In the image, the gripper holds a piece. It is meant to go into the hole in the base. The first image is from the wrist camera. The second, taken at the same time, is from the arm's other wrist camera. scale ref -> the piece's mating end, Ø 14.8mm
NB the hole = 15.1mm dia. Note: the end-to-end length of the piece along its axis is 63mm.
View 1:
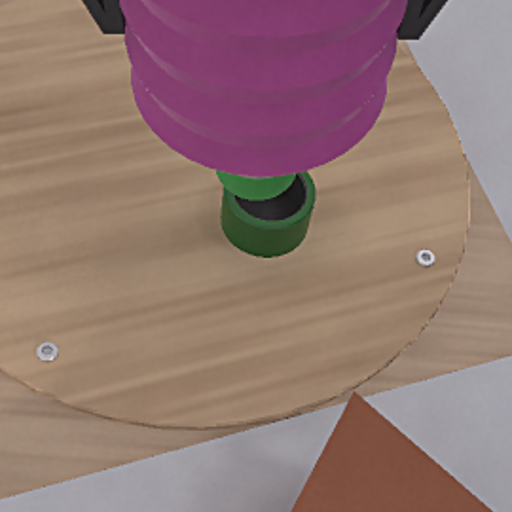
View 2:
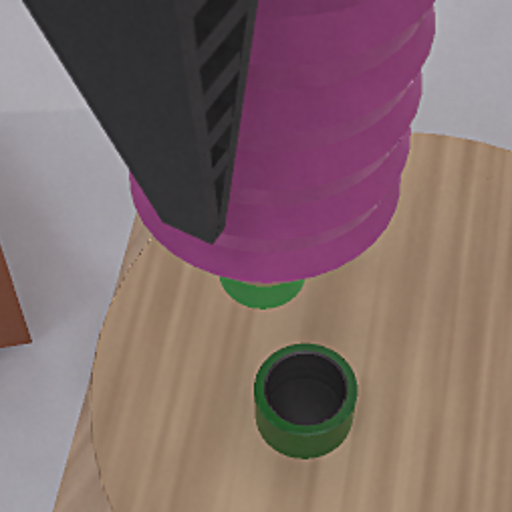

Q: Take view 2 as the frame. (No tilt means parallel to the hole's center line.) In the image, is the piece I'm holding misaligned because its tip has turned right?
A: No
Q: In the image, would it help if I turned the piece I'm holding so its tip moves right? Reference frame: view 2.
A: Yes
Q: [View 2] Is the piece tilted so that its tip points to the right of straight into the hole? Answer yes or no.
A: no
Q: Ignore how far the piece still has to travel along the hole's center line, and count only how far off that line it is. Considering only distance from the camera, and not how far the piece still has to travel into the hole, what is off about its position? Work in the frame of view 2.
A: It is too far from the camera
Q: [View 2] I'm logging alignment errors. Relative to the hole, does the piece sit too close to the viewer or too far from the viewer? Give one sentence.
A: It sits too far from the viewer.
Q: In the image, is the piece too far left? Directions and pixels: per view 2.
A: Yes
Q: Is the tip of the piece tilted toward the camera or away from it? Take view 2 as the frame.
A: toward
